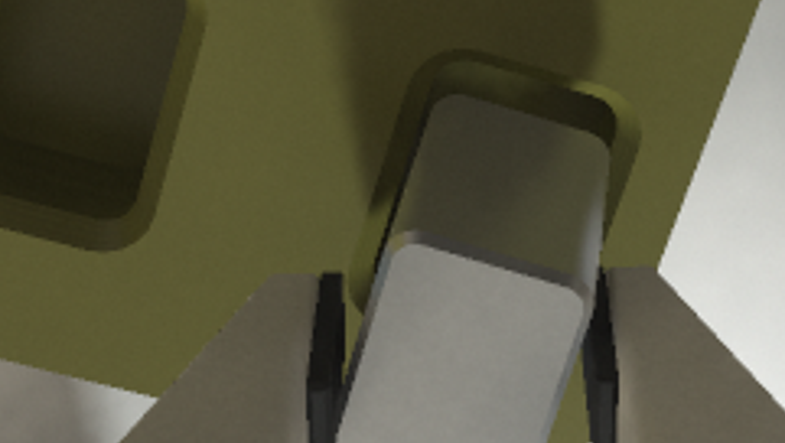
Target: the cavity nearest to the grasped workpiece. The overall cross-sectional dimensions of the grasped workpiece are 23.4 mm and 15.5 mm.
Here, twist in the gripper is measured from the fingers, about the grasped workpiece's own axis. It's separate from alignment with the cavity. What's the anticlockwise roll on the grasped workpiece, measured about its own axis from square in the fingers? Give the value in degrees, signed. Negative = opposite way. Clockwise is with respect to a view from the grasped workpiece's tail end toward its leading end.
-15.9
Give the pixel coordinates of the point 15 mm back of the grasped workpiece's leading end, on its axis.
(468, 323)
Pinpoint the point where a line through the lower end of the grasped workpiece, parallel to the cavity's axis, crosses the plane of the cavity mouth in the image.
(492, 210)
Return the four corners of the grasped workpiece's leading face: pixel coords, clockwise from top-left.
(445, 93), (607, 142), (532, 357), (377, 312)
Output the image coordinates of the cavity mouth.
(492, 210)
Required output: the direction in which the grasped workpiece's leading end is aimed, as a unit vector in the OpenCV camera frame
[0.02, -0.33, 0.94]
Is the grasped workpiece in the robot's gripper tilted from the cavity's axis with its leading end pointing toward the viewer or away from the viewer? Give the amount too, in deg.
0.8° away
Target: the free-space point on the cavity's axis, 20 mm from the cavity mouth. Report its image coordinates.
(480, 339)
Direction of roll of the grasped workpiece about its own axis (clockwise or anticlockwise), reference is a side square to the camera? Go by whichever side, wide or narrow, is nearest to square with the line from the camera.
clockwise
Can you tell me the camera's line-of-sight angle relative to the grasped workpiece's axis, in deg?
29.4
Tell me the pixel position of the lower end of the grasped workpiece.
(490, 228)
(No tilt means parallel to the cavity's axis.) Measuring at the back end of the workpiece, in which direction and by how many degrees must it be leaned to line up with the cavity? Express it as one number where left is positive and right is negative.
-3.8°
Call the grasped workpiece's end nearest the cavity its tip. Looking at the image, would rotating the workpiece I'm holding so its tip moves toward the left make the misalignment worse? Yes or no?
No
